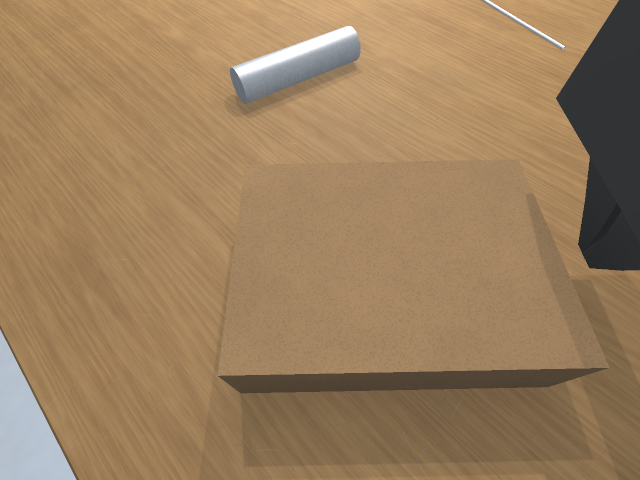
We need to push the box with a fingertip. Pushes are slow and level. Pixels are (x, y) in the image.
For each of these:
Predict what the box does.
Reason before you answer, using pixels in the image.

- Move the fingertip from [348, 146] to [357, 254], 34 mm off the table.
Center of mass: [387, 269]
Looking along the push, its line passes 20 mm right of the center of mass.
Pushing on the right turns it counterclockwise.
Answer: It slides, and turns counterclockwise by about 10° (seen from above).
